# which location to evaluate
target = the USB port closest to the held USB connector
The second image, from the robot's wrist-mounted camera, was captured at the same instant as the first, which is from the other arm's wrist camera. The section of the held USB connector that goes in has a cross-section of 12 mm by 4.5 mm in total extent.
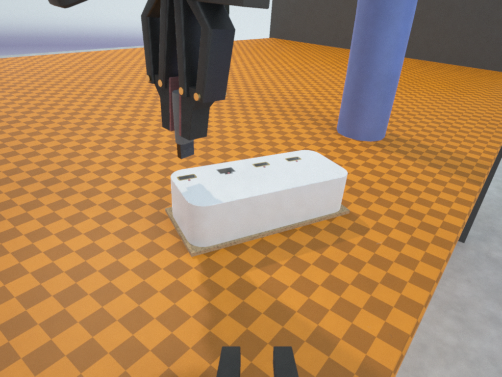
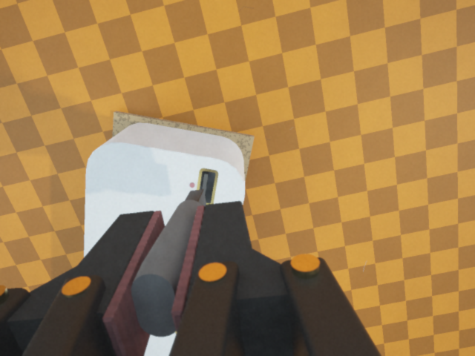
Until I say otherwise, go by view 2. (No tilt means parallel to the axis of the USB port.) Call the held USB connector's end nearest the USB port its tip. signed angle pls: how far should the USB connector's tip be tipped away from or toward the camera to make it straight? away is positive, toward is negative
-3°
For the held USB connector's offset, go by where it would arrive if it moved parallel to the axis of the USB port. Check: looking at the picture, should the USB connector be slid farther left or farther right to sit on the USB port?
Farther right
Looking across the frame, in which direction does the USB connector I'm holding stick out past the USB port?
To the left.
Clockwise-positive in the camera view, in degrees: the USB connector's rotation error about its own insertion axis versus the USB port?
-18°
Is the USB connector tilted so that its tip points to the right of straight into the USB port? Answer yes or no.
yes
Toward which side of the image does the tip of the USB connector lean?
Right
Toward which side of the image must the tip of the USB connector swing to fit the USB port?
Left
